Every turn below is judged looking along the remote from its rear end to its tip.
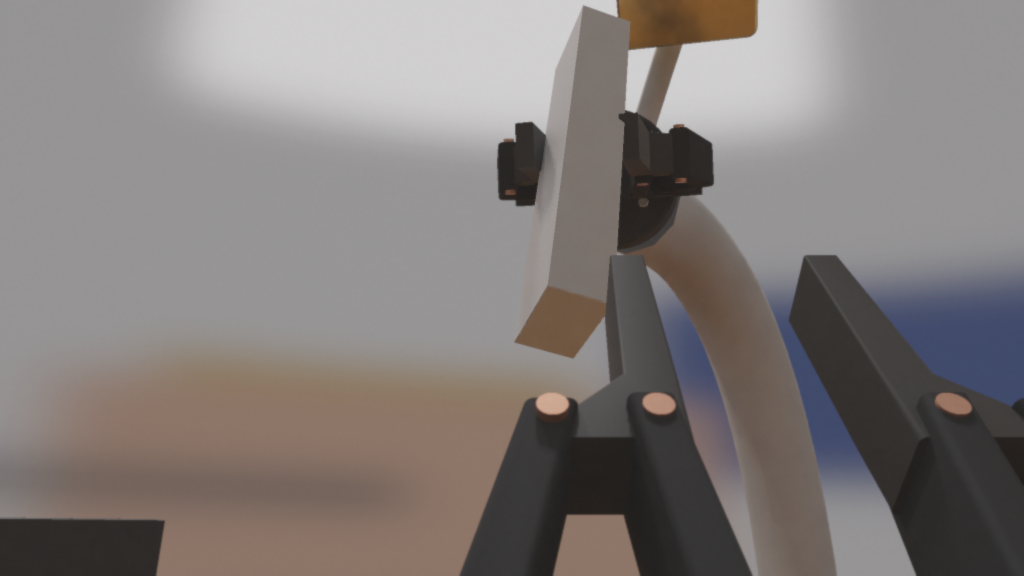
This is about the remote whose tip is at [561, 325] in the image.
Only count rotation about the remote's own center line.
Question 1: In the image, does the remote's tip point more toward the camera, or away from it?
Toward
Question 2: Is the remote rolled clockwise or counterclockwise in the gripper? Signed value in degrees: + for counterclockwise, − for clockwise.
+28.5
